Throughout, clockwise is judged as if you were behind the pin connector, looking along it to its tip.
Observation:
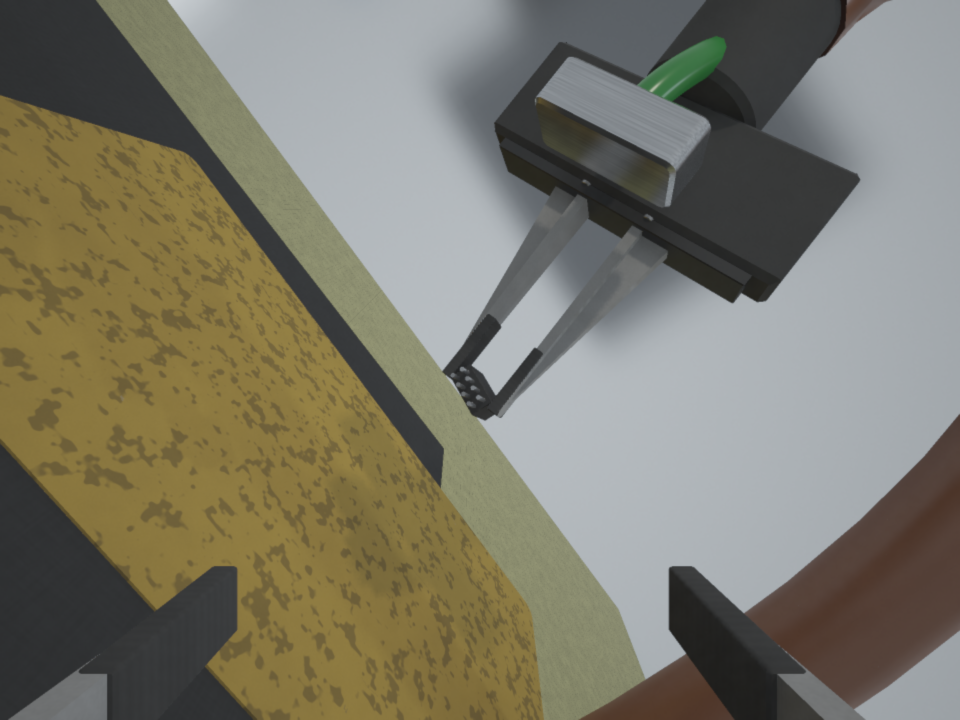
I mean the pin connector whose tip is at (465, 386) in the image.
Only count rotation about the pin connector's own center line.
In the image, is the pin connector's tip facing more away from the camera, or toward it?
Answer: toward

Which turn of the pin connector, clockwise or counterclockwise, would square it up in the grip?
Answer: clockwise
